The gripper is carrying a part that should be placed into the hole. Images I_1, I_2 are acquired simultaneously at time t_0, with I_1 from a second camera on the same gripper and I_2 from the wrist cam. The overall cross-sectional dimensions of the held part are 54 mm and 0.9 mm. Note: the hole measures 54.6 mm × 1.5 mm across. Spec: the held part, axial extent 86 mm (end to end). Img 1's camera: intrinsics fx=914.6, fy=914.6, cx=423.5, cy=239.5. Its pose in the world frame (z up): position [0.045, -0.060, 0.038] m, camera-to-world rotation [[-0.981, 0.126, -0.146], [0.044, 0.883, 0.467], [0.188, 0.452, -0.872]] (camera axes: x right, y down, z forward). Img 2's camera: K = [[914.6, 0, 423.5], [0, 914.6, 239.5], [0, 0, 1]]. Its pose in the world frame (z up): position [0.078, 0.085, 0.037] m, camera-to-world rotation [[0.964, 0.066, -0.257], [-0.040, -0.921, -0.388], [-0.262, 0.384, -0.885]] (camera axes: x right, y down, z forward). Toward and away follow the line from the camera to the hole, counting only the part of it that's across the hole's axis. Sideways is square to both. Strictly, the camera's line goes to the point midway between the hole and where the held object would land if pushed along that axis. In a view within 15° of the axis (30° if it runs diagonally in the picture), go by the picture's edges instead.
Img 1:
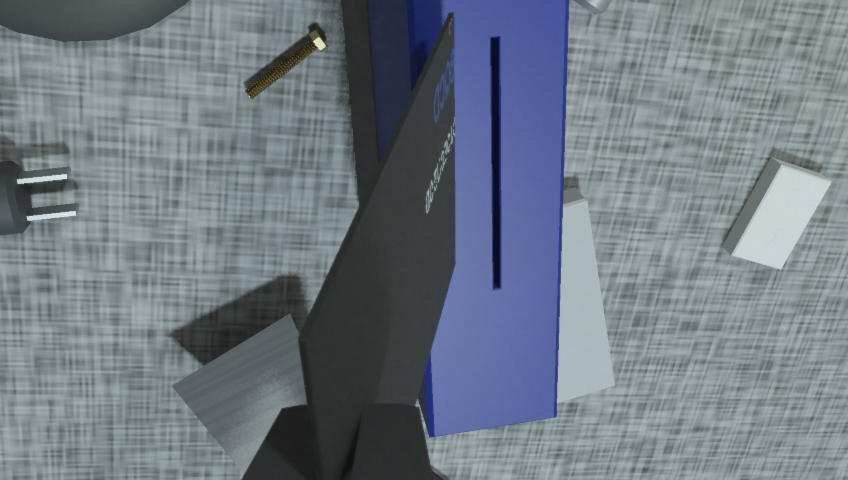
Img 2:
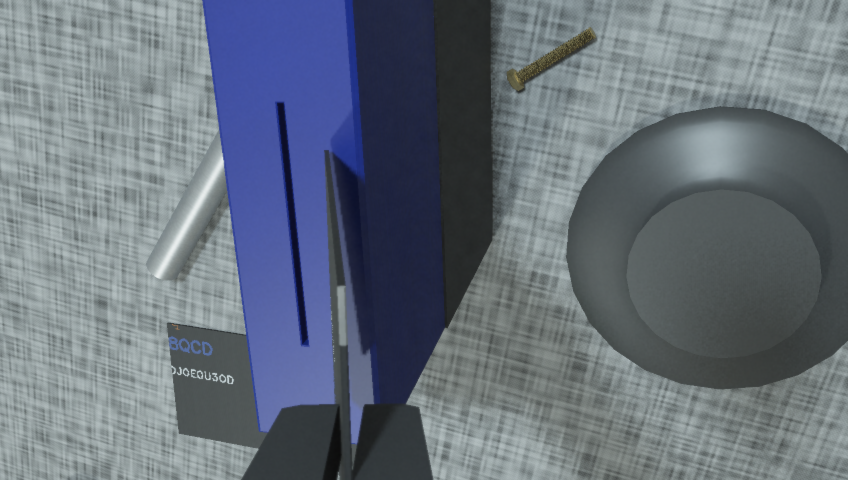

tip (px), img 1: x=452, y=148
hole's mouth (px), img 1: x=496, y=172
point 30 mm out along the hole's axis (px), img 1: x=541, y=239
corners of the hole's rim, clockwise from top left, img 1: x=491, y=42, x=499, y=41, x=500, y=285, x=493, y=286
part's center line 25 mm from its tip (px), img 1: x=427, y=221
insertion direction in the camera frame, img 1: [-0.19, -0.45, 0.87]
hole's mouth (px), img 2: x=293, y=231
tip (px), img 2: x=331, y=280
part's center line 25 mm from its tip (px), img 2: x=335, y=323
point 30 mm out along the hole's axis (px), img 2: x=228, y=293
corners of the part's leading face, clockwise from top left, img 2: x=324, y=156, x=329, y=156, x=338, y=395, x=334, y=395
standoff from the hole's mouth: 5.1 mm
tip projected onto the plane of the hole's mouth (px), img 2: x=340, y=270
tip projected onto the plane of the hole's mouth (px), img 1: x=447, y=139
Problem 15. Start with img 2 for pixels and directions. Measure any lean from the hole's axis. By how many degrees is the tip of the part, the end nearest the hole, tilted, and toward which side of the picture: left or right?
11.1° to the left
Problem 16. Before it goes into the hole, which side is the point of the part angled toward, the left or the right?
It's angled toward the left.
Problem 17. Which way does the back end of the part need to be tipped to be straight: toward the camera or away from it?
The back end needs to be tipped away from the camera.
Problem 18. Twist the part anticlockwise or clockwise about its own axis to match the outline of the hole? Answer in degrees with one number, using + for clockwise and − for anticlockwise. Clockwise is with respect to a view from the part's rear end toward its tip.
-1.1
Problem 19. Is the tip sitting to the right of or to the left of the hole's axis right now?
right
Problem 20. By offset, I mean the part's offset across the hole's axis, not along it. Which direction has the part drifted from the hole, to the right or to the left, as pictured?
It has drifted to the right.
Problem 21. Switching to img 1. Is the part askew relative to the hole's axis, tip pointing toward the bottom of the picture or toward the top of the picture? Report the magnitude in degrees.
8.1° up
